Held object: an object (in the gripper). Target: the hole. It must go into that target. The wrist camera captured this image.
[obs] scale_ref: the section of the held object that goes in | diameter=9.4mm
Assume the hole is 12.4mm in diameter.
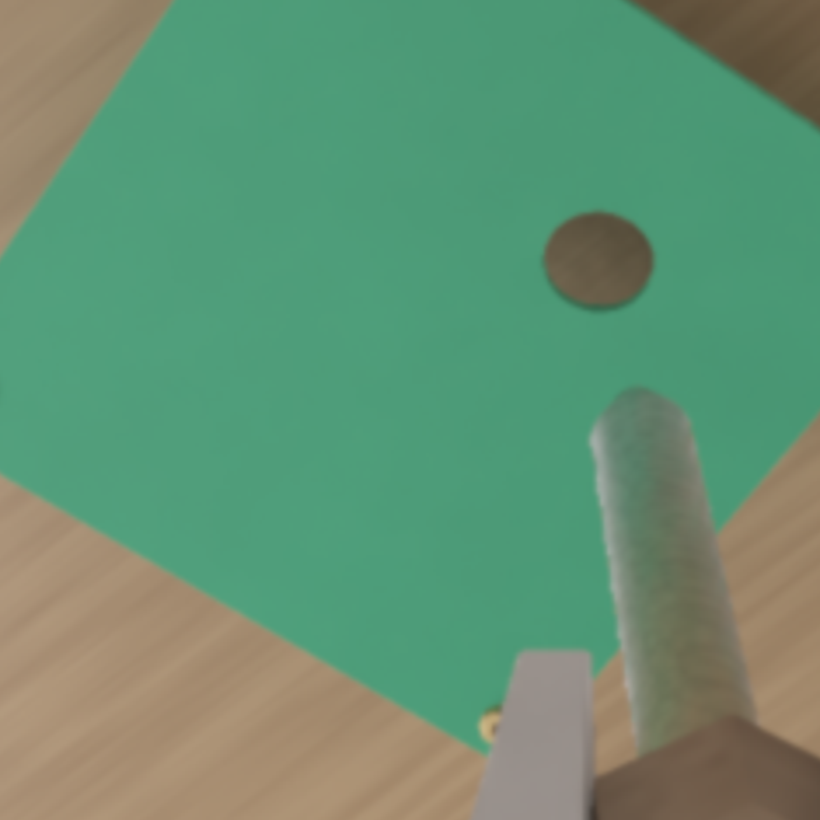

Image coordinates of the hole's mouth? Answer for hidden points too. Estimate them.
x=598, y=262
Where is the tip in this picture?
x=635, y=406
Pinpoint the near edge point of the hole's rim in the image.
x=603, y=211
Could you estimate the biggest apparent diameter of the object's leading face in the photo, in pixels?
45 px
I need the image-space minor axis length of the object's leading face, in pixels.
39 px
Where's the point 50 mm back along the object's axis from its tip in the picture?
x=703, y=762
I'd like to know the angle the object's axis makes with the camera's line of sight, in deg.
31 degrees
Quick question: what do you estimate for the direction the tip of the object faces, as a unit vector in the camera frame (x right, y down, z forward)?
[-0.14, -0.33, 0.93]
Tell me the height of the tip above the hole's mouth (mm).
32 mm
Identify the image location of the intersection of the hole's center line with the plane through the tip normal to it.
x=579, y=413
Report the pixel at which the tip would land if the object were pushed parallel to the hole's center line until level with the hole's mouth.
x=647, y=256
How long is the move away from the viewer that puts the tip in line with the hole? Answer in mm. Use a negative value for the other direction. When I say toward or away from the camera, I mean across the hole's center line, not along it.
1
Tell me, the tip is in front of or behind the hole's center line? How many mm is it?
in front, 1 mm
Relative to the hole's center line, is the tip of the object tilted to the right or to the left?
left
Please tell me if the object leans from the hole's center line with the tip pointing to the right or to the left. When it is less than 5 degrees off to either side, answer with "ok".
left
